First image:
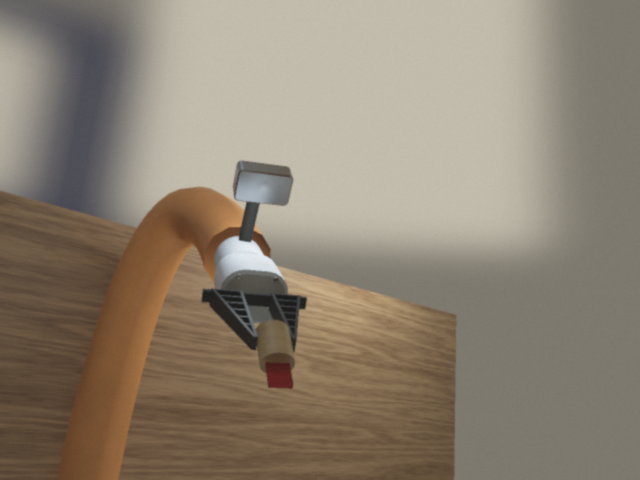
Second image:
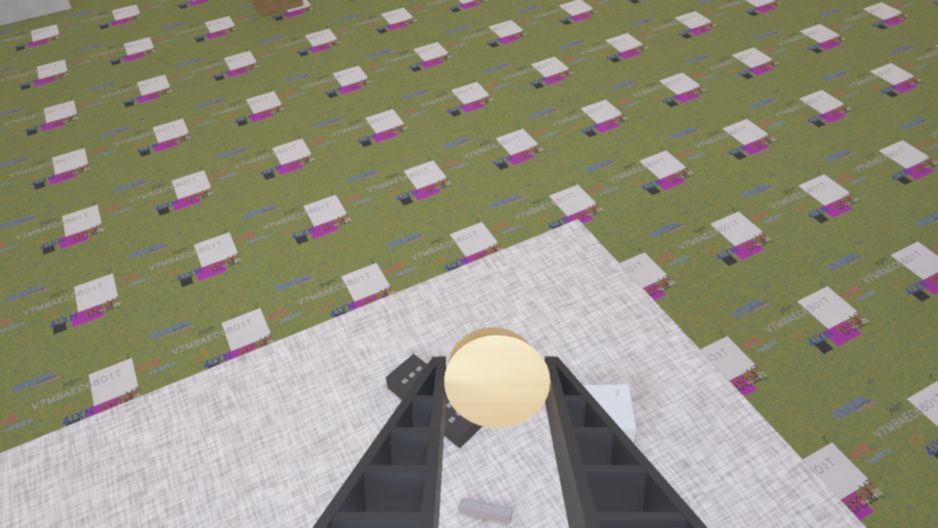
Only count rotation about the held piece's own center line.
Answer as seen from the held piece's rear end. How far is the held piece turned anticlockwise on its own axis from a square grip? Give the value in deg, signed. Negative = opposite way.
0
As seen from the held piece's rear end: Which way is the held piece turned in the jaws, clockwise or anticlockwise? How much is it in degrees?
0°
